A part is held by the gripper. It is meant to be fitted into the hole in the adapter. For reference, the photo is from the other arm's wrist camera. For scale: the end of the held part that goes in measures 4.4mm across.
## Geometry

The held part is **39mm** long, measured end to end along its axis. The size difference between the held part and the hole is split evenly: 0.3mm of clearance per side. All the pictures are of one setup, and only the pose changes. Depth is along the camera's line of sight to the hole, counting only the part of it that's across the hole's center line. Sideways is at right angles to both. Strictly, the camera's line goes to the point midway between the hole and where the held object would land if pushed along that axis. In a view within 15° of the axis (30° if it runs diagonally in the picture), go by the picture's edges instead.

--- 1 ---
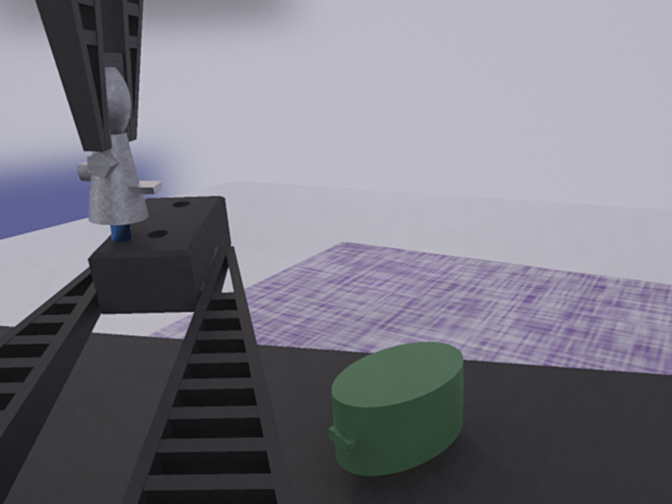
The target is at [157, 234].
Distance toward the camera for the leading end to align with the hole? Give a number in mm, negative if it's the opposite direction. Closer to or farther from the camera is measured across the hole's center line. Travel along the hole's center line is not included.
0

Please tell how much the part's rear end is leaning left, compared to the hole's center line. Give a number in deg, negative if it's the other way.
-5.6

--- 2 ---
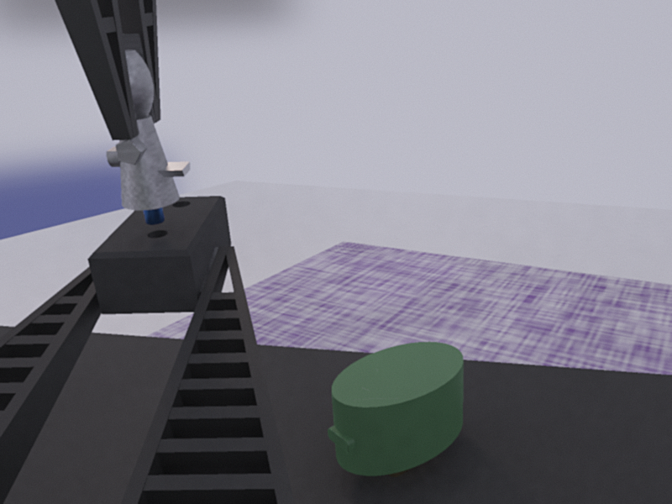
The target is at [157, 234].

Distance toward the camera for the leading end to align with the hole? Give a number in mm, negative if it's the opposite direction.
0

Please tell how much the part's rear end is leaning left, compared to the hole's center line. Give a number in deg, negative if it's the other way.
0.0

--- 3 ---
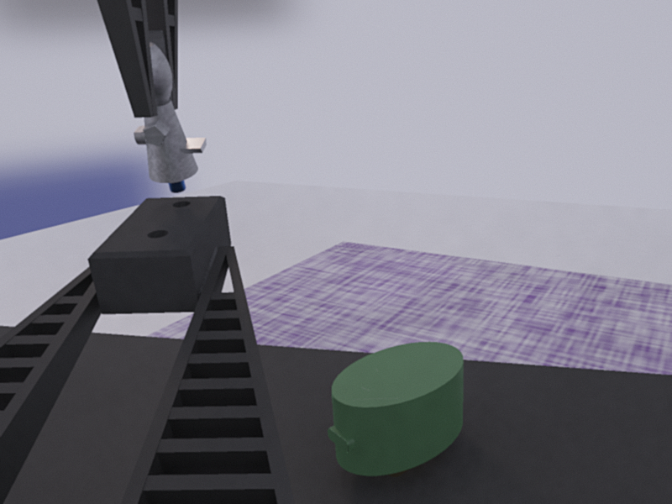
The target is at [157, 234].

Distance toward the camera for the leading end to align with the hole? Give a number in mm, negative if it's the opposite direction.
22

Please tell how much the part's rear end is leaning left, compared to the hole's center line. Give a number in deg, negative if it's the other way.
3.6

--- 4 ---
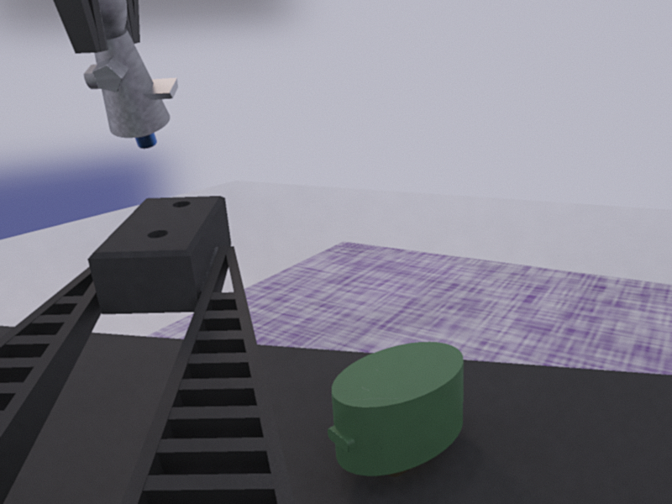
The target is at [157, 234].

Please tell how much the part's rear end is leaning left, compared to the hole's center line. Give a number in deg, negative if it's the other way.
7.4

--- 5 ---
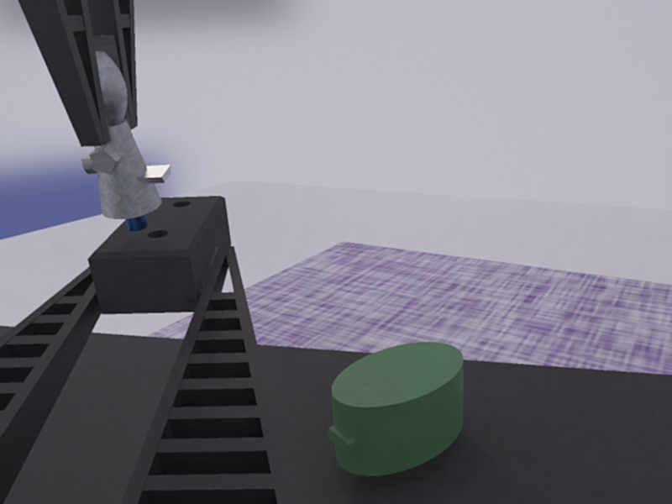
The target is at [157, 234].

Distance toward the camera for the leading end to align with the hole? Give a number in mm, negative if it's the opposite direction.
-3

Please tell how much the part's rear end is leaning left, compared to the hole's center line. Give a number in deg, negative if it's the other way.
2.9

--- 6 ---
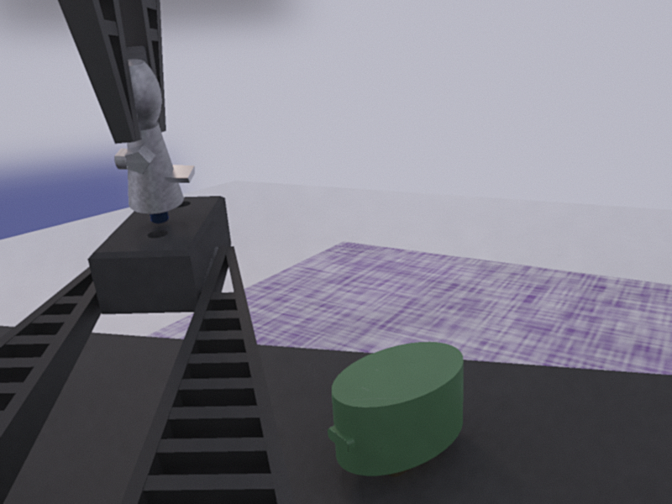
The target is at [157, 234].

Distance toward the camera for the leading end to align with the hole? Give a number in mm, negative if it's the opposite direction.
6

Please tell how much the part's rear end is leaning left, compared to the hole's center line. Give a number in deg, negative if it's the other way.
-0.4
